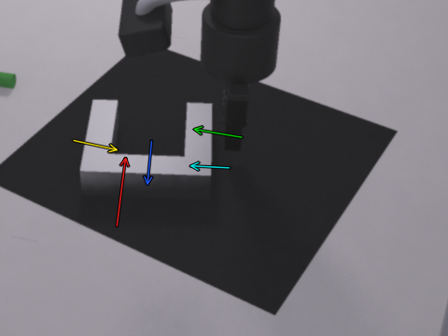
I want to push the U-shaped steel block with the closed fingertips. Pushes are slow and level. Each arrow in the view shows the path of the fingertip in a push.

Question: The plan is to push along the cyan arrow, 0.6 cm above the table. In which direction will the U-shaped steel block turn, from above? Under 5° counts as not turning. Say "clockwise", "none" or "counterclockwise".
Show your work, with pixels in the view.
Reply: The push goes from (229, 167) to (191, 165).
In the view, it goes mostly left.
The center of mass is at (148, 154). Projected to the push's height, it's at (148, 161).
The push's line passes through the center of mass.
Pushing left, through the center of mass, slides it with almost no turn.
Answer: none
